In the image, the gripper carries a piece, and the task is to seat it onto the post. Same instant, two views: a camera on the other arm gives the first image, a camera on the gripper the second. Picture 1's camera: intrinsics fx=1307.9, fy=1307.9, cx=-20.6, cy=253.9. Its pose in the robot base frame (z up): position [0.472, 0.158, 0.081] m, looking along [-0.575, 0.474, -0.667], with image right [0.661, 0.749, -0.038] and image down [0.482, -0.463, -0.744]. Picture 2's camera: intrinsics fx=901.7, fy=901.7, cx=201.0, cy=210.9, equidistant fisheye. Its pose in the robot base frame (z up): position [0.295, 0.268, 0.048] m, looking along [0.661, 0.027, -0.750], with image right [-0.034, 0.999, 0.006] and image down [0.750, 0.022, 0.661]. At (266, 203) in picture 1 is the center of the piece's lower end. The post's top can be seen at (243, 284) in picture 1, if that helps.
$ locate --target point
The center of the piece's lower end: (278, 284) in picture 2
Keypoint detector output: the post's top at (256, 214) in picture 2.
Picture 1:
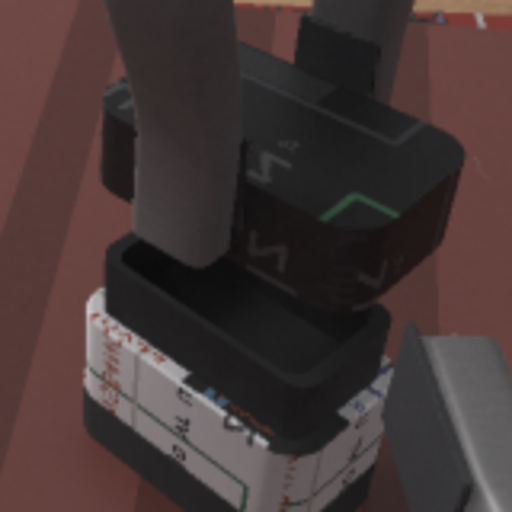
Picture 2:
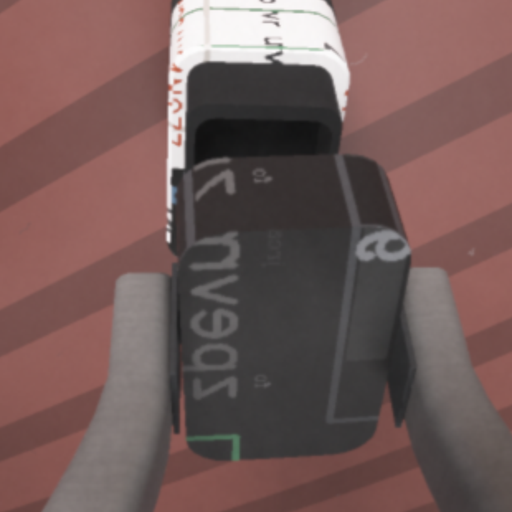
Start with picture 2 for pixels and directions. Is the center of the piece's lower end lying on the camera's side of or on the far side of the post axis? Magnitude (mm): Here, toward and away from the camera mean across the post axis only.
far side, 0.6 mm
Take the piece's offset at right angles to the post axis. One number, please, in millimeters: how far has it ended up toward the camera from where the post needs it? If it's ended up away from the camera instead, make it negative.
-0.6 mm
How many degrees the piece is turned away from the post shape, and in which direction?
2.8° counterclockwise
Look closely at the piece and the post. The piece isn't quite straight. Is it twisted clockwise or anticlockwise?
anticlockwise
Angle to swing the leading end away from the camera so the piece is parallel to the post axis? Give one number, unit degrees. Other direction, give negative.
-0.6
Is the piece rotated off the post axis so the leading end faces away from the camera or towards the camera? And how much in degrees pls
away, 0.6°
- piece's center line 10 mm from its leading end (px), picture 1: (274, 147)
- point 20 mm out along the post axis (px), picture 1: (257, 181)
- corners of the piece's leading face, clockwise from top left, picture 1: (82, 179), (200, 104), (460, 229), (347, 327)
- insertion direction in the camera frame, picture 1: [0.04, 0.74, 0.67]
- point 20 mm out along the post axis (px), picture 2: (263, 310)
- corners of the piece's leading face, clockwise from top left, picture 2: (173, 158), (393, 151), (357, 380), (184, 389)
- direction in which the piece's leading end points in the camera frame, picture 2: [-0.04, -0.65, 0.76]
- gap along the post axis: 14.6 mm
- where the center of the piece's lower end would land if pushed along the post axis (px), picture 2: (271, 216)
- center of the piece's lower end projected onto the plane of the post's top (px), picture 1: (255, 277)
